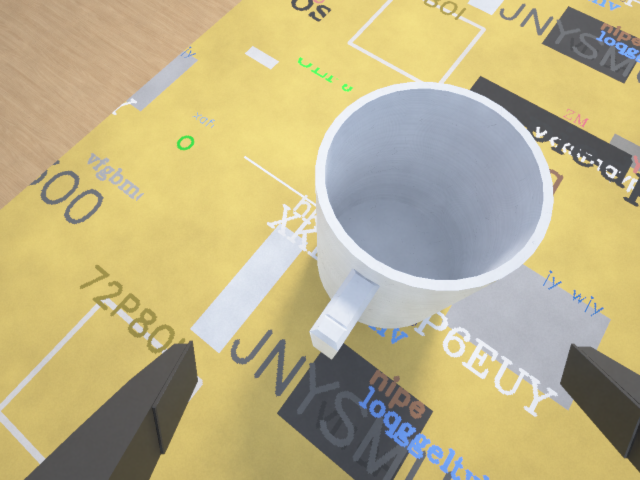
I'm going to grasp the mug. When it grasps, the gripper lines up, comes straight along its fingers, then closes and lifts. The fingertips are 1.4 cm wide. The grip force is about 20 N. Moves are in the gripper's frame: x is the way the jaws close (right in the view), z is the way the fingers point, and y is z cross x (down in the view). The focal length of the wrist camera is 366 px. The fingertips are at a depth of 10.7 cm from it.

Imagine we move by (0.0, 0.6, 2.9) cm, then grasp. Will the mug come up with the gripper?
Yes
